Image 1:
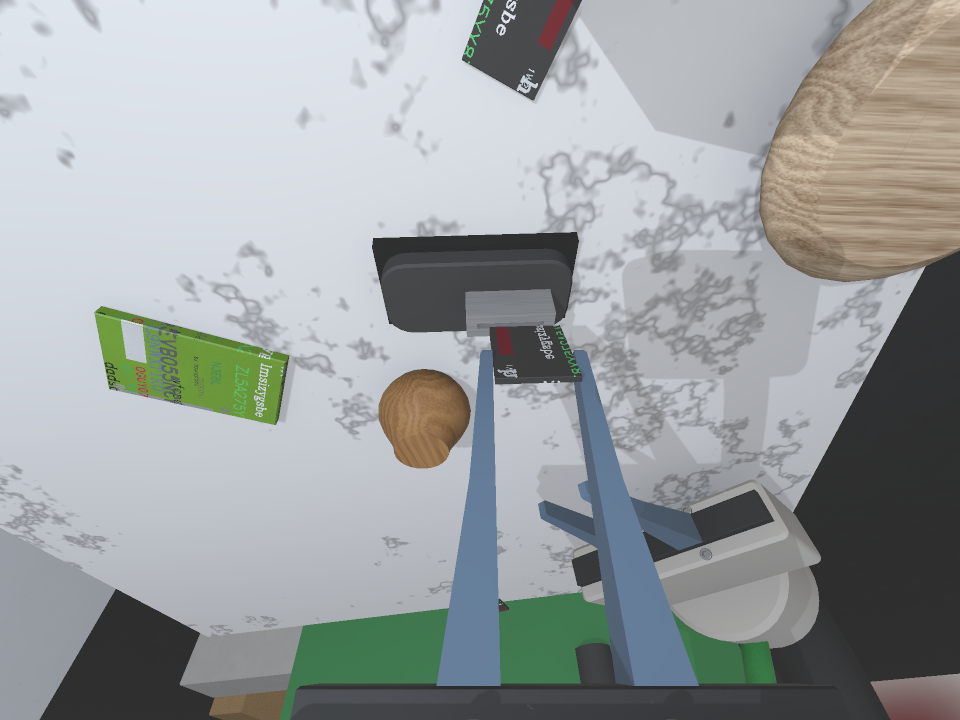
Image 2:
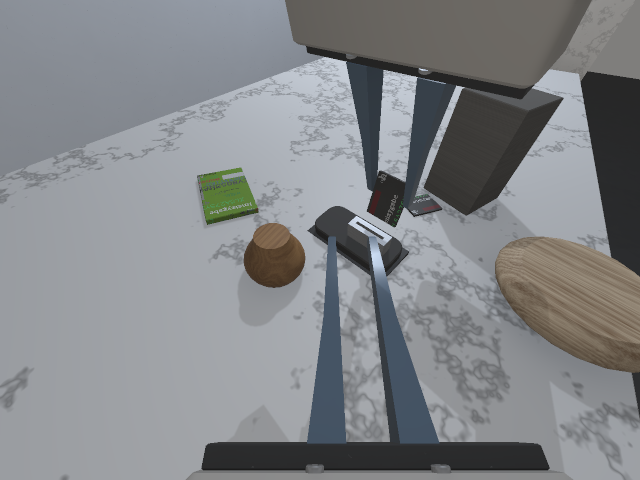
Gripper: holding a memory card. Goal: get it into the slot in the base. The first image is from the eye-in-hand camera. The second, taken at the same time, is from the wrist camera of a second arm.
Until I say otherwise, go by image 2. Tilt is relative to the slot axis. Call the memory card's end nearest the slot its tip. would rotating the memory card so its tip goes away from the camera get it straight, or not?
yes
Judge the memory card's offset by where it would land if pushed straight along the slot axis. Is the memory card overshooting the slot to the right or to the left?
right
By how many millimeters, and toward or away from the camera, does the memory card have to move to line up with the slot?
4 mm toward the camera.
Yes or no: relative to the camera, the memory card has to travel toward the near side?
Yes
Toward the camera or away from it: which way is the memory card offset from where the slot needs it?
Away
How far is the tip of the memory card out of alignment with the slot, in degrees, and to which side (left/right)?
8 degrees, left
